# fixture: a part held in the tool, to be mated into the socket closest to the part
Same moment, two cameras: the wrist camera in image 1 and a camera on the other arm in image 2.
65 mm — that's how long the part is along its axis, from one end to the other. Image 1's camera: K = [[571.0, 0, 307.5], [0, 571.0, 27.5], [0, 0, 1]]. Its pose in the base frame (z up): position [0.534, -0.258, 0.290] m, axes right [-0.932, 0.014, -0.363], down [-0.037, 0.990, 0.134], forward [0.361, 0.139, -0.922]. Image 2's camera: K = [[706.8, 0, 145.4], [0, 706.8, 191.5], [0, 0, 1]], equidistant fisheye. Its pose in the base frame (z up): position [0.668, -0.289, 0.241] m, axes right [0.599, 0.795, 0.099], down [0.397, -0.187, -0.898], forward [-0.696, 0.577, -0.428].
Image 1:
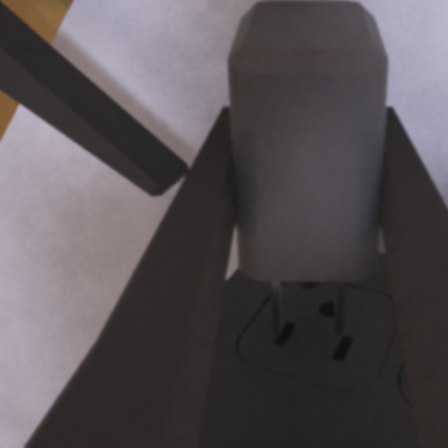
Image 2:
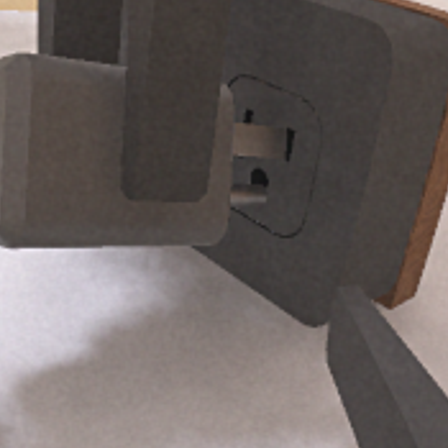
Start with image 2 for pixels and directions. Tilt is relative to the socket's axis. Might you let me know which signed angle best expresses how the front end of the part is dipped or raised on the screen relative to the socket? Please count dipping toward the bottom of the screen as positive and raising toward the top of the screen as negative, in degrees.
+12°
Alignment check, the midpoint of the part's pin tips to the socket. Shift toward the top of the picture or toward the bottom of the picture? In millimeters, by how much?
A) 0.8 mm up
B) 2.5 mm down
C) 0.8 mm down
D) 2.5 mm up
D
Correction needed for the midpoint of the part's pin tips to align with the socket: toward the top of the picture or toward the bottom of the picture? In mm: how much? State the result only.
up, 2.5 mm
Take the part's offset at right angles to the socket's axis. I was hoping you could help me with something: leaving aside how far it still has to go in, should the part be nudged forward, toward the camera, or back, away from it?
back
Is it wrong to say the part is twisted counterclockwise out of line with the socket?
No
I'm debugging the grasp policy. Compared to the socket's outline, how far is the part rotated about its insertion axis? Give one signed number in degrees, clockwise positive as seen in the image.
-21°
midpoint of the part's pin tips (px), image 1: (308, 303)
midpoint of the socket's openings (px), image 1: (322, 325)
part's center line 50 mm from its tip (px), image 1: (308, 96)
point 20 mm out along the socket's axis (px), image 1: (321, 237)
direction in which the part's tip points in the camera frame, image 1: [0.00, 0.94, 0.35]
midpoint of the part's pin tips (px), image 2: (262, 168)
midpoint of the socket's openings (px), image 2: (263, 156)
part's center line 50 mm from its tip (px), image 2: (56, 154)
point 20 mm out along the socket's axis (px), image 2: (195, 171)
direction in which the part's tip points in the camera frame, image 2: [0.81, 0.03, 0.58]
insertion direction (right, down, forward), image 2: [0.79, -0.19, 0.58]
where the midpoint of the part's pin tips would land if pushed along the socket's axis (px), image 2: (274, 165)
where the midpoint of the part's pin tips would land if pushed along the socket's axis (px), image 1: (308, 319)
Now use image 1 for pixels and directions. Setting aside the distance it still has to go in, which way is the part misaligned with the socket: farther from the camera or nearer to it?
Farther
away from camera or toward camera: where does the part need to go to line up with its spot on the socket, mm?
toward camera, 2.0 mm
